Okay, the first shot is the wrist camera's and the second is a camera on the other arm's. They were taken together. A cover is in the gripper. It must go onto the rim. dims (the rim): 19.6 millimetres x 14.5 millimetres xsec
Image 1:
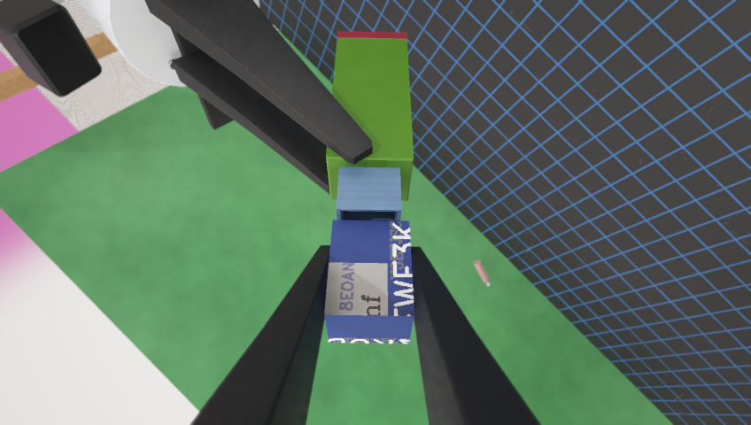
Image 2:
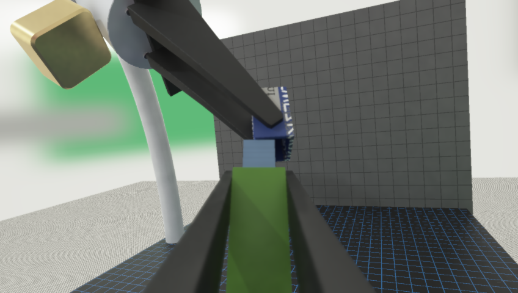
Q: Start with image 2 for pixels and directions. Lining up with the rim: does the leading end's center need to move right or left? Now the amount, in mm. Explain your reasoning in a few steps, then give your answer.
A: Leading end at [273, 150], rim at [258, 150]
Gap along the axis ≈ 0.8 mm
Pushed straight on, it lands at [273, 151]
Its miss has a component of 14.6 px right
Scale that way ≈ 2.0 px/mm
Offset = 14.6 / 2.0 = 7.3 mm
So: left, 7.3 mm

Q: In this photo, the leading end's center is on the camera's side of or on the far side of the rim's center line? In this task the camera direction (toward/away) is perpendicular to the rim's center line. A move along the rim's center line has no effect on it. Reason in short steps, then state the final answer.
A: Image 2: leading end at [273, 150], rim at [258, 150]
Image 1: leading end at [370, 237], rim at [368, 222]
Let g be the gap along the axis, d the offset away from image 2's camera, and s the offset to the right in image 2
s ≈ 7.3 mm
In image 2 it looks 0.3 mm out along the axis: 0.85 g - 0.53 d + 0.02 s = 0.3
In image 1 it looks 0.7 mm across the axis (right is positive): 1.0 d - 0.02 s = 0.7
Solving: g = 0.7 mm, d = 0.8 mm
So: far side

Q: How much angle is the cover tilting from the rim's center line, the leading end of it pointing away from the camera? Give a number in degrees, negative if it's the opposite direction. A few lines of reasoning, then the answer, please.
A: Leading end at [273, 150]
10 mm back along its center line: [271, 134]
If it were straight, that would be at [273, 134]
The difference has a component of 0.0 px towards the camera
At about 1.12 px/mm, that's 0.0 / 1.12 = 0.0 mm
Its back end leans asin(0.0 / 10) = 0° that way
So: 0
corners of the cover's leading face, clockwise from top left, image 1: [332, 219], [409, 220], [405, 253], [335, 252]
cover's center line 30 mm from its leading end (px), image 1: [369, 324]
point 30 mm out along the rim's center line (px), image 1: [366, 314]
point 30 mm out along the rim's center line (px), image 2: [258, 105]
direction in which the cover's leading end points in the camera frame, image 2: [0.07, 0.84, -0.54]
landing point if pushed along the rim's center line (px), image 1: [370, 235]

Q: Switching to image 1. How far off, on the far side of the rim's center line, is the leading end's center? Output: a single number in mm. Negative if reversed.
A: +7.3

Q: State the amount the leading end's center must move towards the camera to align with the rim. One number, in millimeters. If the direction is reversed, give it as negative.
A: +7.3
